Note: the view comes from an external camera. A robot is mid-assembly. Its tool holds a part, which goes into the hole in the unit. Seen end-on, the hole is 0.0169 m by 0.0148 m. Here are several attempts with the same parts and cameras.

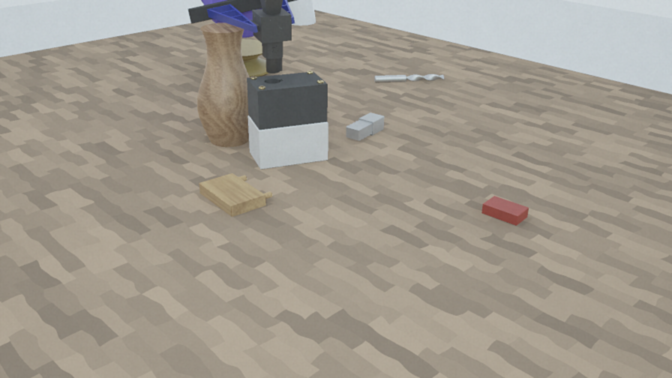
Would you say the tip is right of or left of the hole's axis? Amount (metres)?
0.001 m right

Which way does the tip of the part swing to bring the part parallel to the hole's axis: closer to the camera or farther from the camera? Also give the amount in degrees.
1.6° closer
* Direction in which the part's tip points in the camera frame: [-0.02, 0.88, 0.47]

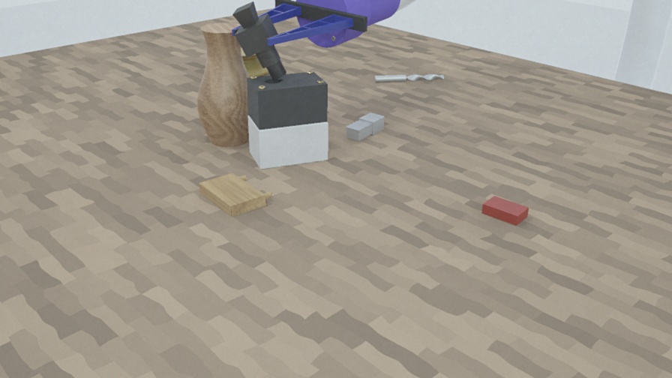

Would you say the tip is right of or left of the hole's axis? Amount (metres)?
0.006 m right

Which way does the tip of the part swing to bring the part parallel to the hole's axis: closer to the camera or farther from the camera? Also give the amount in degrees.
0.2° closer
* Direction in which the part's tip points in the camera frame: [0.41, 0.80, 0.44]

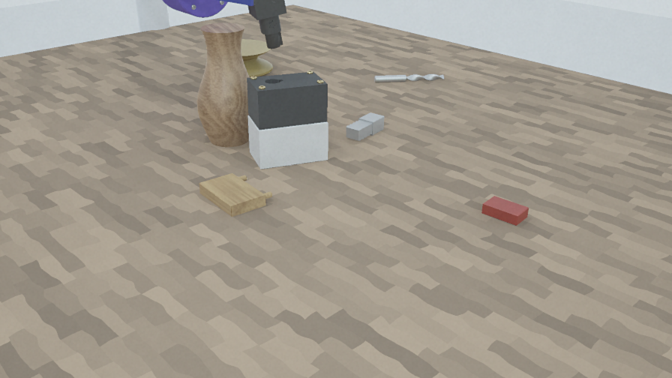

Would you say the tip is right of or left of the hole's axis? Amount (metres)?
0.002 m right

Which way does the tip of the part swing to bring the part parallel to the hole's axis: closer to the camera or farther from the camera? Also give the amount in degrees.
3.3° closer
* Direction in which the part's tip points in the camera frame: [0.13, 0.85, 0.51]

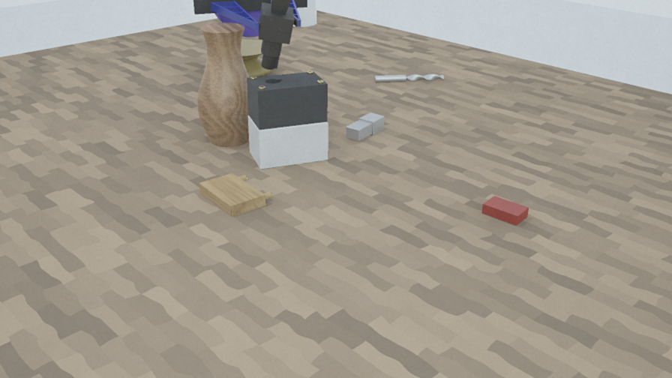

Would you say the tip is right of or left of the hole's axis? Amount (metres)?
0.004 m left

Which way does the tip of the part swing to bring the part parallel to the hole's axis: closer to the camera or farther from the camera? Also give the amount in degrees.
10.3° closer
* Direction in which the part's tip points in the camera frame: [-0.22, 0.79, 0.57]

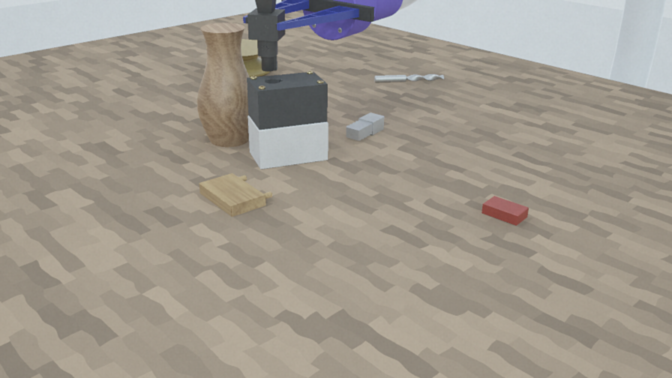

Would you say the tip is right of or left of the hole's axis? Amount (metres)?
0.004 m left

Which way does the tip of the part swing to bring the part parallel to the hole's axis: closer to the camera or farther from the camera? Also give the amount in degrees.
0.0°
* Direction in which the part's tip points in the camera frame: [-0.01, 0.89, 0.45]

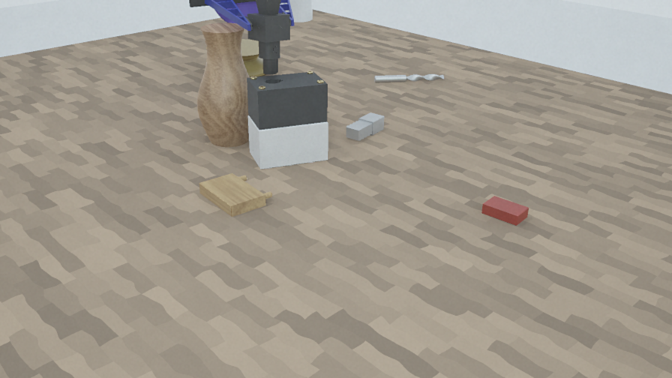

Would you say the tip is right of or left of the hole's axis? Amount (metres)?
0.002 m left

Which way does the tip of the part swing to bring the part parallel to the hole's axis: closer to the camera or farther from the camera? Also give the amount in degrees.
6.3° farther
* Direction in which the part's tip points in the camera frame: [-0.01, 0.94, 0.35]
